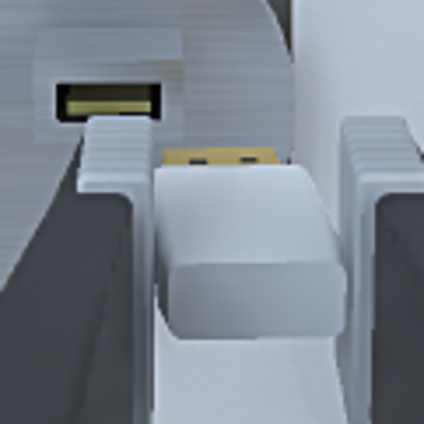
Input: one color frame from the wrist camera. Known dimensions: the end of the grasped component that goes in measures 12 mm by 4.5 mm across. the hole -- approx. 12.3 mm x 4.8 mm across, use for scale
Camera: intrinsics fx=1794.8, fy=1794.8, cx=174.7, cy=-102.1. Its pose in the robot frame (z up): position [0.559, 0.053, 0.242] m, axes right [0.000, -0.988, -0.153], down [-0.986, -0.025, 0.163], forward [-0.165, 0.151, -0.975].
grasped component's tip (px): (218, 167)
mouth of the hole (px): (108, 102)
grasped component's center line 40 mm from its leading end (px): (255, 293)
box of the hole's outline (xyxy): [56, 81, 161, 122]
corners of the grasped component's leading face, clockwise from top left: (163, 148), (274, 146), (274, 186), (163, 188)
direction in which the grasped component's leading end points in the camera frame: [-0.05, -0.12, 0.99]
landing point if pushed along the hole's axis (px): (211, 121)
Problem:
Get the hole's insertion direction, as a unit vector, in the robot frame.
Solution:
[0.00, 0.18, -0.98]
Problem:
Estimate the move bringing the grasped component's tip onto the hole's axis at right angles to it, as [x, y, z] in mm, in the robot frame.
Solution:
[2.4, 11.9, 2.1]
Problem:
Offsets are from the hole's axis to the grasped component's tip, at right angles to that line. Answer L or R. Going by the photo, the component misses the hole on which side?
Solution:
R
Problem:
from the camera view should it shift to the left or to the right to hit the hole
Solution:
to the left
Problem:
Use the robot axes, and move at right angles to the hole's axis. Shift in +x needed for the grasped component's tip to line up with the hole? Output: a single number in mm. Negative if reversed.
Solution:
2.4
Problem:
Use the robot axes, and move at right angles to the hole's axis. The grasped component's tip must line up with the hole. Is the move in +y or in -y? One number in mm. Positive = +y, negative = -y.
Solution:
11.9
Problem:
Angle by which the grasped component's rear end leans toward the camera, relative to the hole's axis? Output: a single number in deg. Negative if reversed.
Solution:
2
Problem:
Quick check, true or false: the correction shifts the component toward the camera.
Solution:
True
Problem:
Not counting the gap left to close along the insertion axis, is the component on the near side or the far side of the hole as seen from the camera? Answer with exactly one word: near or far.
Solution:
far
